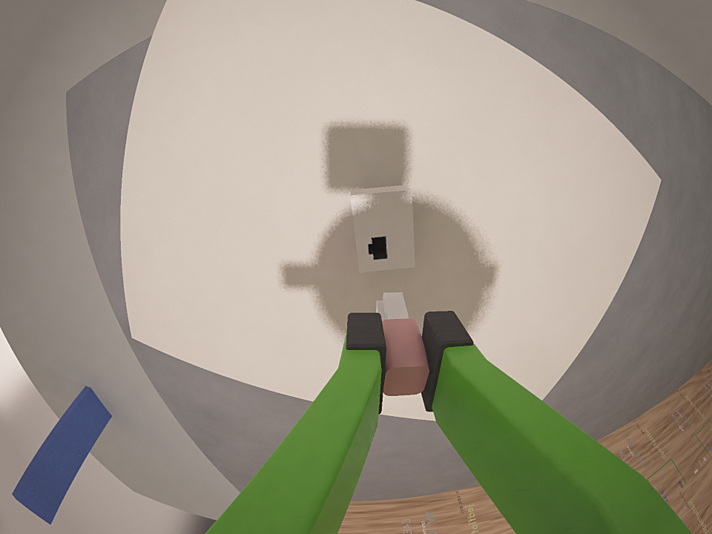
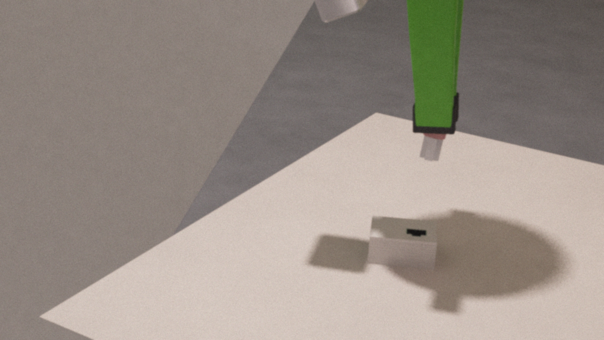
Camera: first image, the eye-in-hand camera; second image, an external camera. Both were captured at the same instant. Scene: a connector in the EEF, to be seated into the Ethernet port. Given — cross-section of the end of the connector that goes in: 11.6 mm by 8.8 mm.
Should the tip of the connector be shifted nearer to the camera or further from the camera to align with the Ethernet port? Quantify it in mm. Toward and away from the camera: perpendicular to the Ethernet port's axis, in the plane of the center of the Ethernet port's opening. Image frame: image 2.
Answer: 0 mm

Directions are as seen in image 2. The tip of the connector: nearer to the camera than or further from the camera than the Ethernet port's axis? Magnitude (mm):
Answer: 0 mm

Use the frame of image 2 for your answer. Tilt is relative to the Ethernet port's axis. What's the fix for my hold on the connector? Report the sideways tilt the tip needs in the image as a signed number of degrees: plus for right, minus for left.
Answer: 7°

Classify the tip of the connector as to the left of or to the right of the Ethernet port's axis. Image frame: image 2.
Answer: right

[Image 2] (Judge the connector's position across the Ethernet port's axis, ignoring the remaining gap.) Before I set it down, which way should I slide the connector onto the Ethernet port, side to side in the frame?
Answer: Left

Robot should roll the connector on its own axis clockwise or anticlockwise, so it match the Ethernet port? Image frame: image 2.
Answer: anticlockwise

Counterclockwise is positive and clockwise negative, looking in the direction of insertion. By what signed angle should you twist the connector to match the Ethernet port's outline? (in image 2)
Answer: +6°

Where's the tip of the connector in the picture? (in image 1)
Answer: [391, 305]

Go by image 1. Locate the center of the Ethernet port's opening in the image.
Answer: [379, 248]

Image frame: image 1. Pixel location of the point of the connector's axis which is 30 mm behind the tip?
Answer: [403, 370]

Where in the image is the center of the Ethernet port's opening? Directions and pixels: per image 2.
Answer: [416, 232]

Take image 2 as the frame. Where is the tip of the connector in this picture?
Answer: [429, 157]

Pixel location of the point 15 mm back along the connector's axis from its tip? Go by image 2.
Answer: [434, 134]

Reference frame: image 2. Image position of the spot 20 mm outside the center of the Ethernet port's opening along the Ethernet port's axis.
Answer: [419, 203]

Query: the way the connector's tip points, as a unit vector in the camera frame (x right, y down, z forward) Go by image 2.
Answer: [-0.15, 0.90, 0.41]

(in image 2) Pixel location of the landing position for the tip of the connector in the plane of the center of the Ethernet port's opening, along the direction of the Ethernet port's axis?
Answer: [421, 232]

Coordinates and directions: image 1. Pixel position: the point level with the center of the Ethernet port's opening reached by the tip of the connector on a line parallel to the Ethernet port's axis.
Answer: [379, 254]
